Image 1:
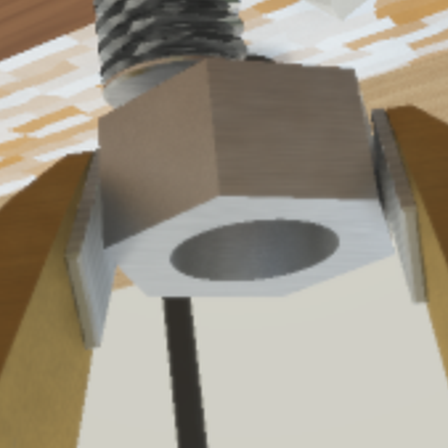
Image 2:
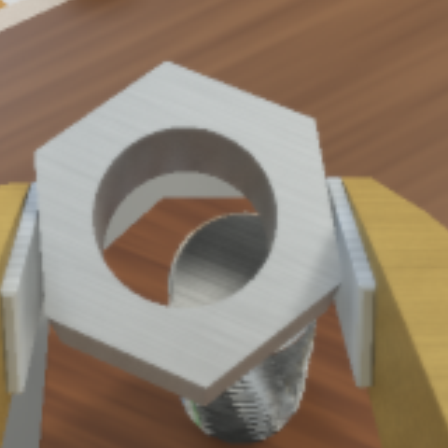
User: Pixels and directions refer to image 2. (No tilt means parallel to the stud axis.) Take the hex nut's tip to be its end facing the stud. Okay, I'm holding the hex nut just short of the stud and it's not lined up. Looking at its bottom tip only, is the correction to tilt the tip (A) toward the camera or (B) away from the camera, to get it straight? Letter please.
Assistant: A
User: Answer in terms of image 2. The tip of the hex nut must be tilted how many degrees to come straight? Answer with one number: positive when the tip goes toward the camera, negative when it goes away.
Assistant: +9°
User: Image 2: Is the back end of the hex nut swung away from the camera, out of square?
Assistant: No
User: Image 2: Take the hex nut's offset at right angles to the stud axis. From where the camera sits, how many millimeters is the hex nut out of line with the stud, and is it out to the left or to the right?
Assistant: 8.8 mm, to the left
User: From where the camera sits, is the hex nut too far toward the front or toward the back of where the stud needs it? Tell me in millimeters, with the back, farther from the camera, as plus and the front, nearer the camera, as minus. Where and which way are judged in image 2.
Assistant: +2.4 mm
